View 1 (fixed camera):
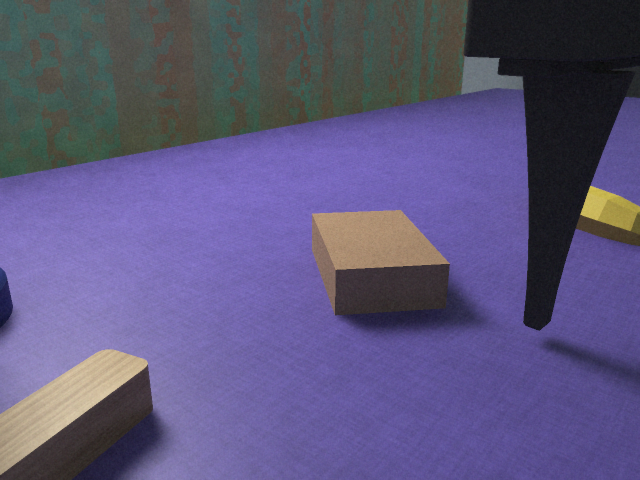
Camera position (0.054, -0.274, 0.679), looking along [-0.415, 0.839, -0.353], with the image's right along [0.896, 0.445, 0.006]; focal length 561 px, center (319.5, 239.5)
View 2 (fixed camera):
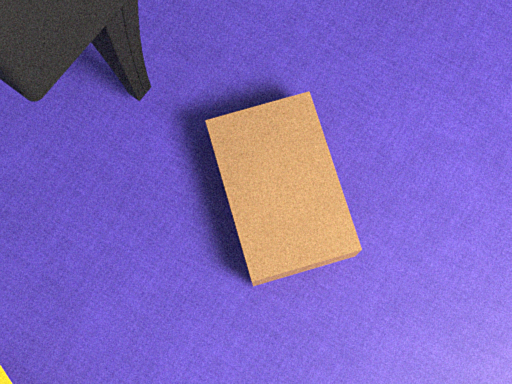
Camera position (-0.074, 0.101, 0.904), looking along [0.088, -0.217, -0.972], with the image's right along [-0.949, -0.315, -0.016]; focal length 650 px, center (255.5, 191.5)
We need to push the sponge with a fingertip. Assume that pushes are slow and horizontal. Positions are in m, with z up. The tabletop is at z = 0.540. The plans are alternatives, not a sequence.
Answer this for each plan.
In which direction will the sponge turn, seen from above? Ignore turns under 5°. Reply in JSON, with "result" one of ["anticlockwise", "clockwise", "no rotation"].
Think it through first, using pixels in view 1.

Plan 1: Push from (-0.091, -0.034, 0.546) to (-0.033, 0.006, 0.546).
Center of mass: (372, 256)
Path: (275, 286) to (400, 279)
Looking along the push, its line passes 0.021 m right of the center of mass.
Pushing on the right turns it counterclockwise.
Answer: {"result": "anticlockwise"}

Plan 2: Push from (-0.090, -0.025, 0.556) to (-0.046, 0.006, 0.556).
Center of mass: (372, 256)
Path: (286, 265) to (380, 260)
Looking along the push, its line passes 0.014 m right of the center of mass.
Pushing on the right turns it counterclockwise.
Answer: {"result": "anticlockwise"}

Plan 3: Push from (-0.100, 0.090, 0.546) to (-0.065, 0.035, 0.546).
Center of mass: (372, 256)
Path: (352, 220) to (366, 253)
The line of the push goes through the center of mass.
That leaves almost no lever to turn it.
Answer: {"result": "no rotation"}
